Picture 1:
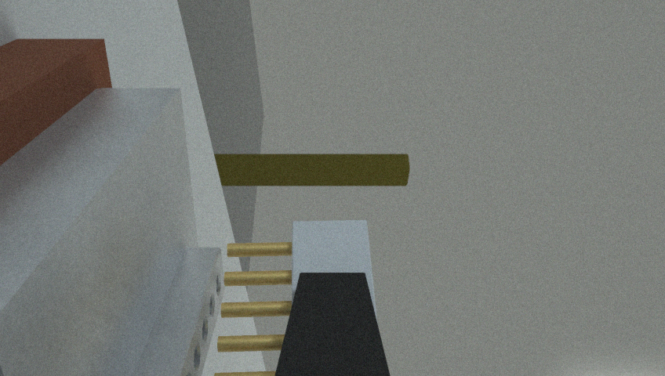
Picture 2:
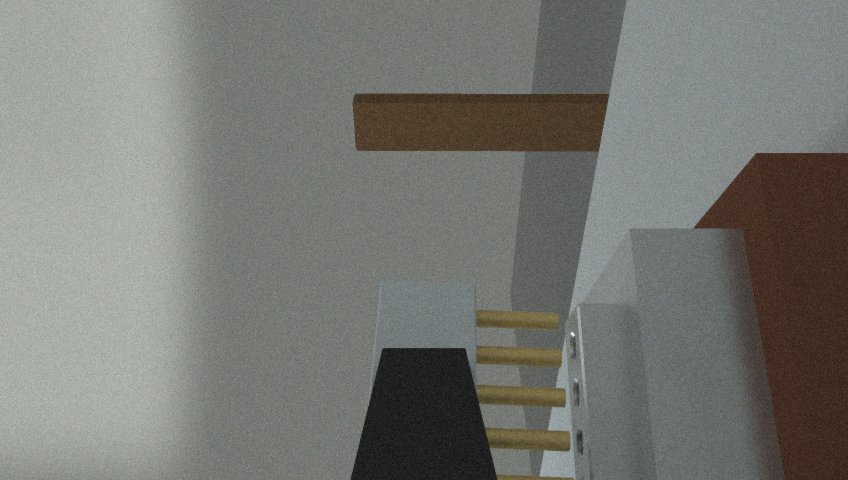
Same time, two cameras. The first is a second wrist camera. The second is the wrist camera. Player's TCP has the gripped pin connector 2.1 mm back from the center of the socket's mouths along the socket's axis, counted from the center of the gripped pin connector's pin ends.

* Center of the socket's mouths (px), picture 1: [205, 329]
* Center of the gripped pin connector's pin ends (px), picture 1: [221, 310]
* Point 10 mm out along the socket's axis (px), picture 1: [254, 329]
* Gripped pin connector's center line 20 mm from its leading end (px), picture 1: [315, 307]
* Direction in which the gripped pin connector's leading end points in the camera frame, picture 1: [-1.00, 0.02, -0.04]
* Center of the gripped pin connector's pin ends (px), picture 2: [564, 398]
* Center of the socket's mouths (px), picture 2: [579, 442]
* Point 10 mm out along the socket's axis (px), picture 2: [519, 442]
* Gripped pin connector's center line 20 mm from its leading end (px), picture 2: [445, 393]
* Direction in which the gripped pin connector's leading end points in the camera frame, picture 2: [1.00, 0.04, -0.02]
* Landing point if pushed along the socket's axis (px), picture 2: [577, 398]
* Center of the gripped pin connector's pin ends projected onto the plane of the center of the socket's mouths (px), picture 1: [211, 310]
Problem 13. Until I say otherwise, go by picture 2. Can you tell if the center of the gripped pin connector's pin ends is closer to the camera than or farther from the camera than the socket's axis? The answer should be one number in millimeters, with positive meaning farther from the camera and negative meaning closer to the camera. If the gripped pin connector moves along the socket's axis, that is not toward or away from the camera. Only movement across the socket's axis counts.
0.5
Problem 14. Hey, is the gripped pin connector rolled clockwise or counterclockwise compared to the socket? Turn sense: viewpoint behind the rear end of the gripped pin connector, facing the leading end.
Counterclockwise
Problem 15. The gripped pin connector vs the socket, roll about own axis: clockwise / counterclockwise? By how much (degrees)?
21 deg counterclockwise
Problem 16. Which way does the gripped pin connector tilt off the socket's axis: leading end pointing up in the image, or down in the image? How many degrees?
2 deg down
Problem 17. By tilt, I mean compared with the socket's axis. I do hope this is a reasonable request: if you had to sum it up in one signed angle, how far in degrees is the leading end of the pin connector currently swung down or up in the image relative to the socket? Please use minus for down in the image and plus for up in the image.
-2°
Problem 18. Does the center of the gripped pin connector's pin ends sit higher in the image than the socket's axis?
Yes
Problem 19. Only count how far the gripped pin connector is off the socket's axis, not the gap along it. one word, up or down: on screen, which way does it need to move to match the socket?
down
